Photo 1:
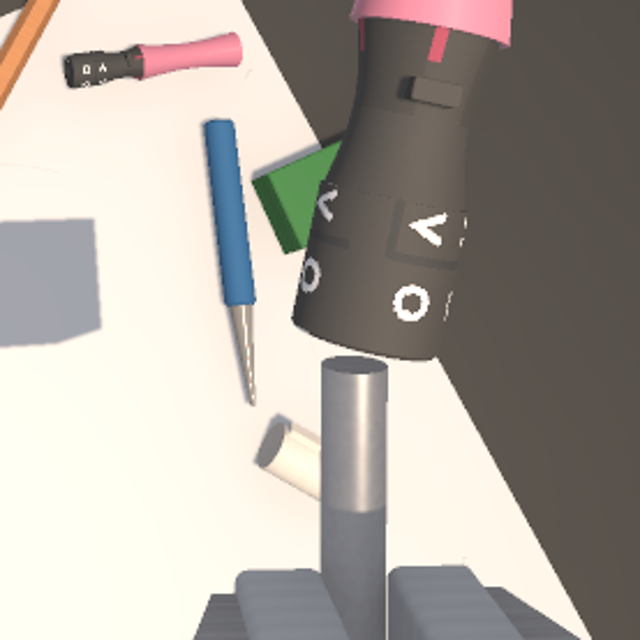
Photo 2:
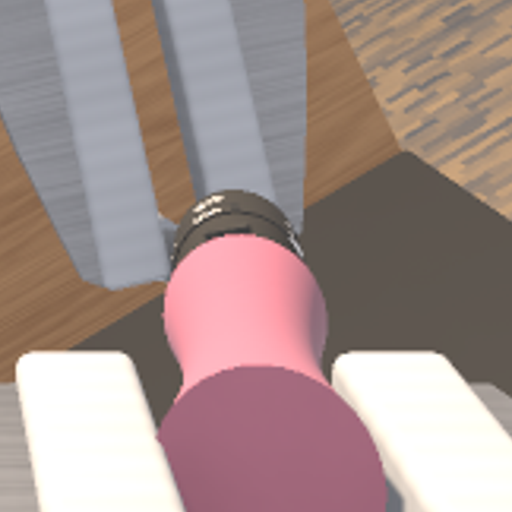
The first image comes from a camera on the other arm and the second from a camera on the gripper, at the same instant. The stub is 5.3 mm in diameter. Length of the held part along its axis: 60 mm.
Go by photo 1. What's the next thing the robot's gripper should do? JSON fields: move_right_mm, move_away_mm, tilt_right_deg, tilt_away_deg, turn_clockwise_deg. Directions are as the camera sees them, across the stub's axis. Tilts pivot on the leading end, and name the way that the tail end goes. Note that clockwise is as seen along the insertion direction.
{"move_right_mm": -0.6, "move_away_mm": 4.4, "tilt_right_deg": -11, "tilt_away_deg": -5, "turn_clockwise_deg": 0}
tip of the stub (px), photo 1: (354, 364)
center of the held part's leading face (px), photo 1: (362, 339)
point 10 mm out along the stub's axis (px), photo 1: (355, 242)
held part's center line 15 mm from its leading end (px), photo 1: (403, 148)
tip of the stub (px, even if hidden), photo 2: (235, 299)
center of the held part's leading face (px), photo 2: (236, 252)
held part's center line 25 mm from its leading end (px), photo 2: (245, 320)
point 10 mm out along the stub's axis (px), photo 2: (262, 317)
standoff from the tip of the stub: 3.2 mm
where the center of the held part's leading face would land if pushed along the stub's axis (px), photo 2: (228, 248)
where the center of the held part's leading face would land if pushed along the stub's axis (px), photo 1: (362, 381)
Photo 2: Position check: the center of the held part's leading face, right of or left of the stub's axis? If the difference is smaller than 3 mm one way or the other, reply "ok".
ok
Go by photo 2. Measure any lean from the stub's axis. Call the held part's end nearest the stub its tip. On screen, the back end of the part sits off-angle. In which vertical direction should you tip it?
Up
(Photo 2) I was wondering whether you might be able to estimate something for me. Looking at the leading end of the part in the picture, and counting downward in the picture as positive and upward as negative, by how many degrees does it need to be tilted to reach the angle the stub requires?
+4°
